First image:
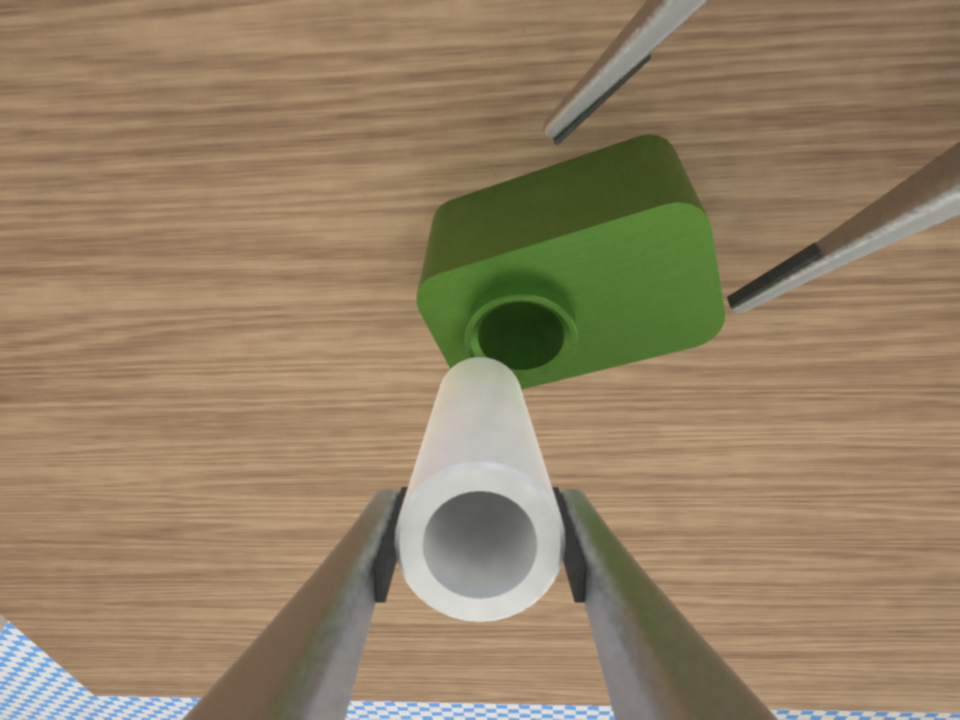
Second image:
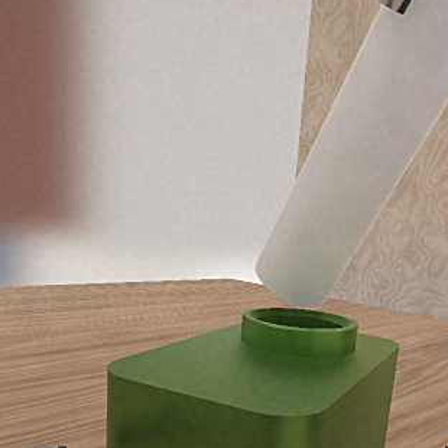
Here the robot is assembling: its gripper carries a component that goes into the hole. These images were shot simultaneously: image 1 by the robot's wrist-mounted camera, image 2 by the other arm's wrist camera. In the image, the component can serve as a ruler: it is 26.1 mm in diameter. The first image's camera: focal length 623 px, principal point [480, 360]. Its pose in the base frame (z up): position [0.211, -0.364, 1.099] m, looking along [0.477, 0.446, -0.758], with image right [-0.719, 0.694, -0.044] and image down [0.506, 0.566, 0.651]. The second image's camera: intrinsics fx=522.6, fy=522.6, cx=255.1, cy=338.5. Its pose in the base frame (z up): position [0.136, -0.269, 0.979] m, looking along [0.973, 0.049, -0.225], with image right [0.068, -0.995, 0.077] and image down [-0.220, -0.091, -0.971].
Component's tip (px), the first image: [480, 398]
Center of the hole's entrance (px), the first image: [520, 341]
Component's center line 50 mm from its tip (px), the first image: [480, 446]
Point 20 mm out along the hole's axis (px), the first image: [521, 386]
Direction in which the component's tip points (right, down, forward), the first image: [0.00, -0.16, 0.99]
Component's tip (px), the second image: [291, 280]
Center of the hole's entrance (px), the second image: [300, 317]
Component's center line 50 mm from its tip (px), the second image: [369, 138]
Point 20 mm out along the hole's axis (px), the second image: [306, 249]
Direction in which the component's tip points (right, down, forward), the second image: [-0.39, 0.71, 0.59]
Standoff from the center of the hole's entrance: 8.4 mm
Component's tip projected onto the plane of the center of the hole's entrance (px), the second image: [289, 305]
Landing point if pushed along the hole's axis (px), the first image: [481, 380]
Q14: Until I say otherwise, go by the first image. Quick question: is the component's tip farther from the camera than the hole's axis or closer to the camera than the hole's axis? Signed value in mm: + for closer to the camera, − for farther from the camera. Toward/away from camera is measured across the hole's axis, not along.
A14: -16.4
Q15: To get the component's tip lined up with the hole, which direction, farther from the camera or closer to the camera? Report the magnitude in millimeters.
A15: Closer, 16.4 mm
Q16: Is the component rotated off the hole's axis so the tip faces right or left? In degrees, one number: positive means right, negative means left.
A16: -2
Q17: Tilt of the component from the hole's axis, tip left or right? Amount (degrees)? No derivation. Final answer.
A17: Left, 2°
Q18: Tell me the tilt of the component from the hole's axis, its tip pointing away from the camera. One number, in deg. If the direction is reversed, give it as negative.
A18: 31
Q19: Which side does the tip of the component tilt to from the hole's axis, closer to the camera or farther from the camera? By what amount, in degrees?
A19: Farther, 31°
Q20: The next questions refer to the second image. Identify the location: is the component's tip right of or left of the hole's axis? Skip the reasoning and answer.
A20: Left
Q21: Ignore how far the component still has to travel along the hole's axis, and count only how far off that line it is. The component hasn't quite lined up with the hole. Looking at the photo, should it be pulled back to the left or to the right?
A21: It should be pulled back to the right.
